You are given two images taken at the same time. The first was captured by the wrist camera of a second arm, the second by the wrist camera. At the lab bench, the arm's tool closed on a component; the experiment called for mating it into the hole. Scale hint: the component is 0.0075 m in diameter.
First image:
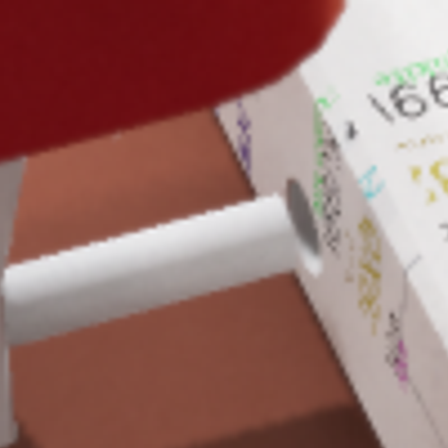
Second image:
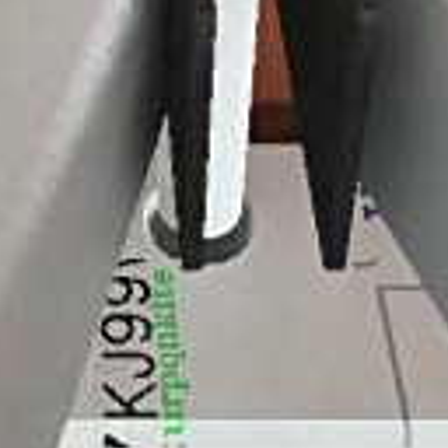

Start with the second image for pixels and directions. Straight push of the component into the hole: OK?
Yes. It's lined up and straight, so push it straight in.
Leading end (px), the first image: [284, 232]
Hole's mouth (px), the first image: [303, 226]
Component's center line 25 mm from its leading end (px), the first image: [46, 297]
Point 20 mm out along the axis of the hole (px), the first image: [114, 278]
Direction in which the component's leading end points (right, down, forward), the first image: [0.93, -0.29, 0.20]
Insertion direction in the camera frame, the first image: [0.93, -0.30, 0.20]
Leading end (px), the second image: [198, 203]
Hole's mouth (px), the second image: [198, 219]
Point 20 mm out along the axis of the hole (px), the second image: [207, 62]
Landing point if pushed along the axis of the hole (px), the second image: [198, 218]
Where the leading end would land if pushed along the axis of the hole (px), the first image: [303, 227]

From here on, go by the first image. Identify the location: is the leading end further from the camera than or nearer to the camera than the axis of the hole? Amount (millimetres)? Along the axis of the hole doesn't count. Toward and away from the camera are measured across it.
0 mm
